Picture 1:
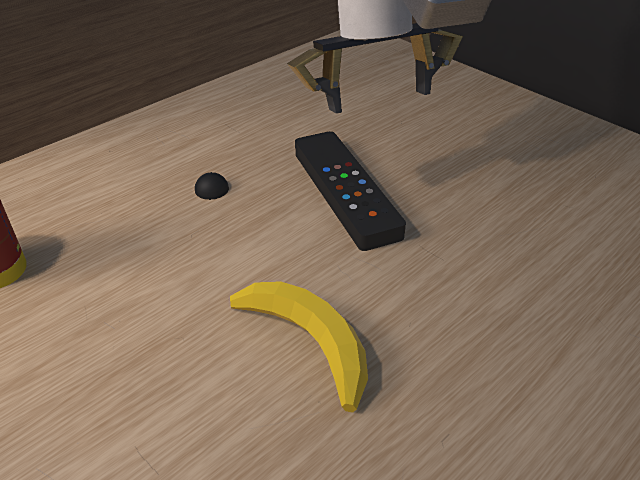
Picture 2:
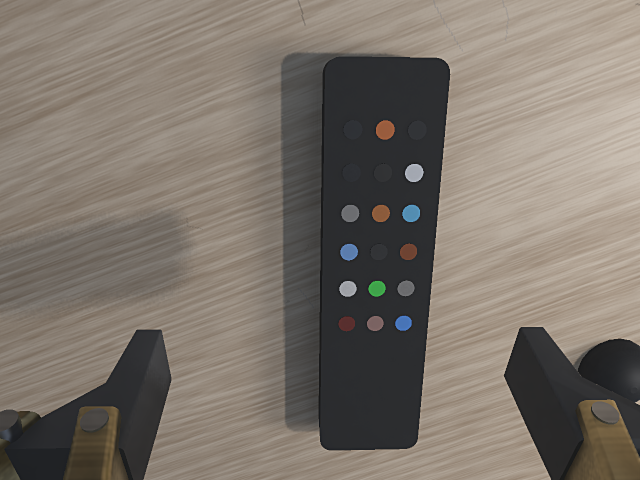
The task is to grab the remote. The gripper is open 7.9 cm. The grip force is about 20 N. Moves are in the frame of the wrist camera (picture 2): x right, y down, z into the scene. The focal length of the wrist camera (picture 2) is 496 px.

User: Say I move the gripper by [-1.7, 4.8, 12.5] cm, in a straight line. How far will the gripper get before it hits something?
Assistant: About 11.1 cm

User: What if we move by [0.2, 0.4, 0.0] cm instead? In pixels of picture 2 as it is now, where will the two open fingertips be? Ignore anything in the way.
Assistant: [174, 373] and [518, 369]
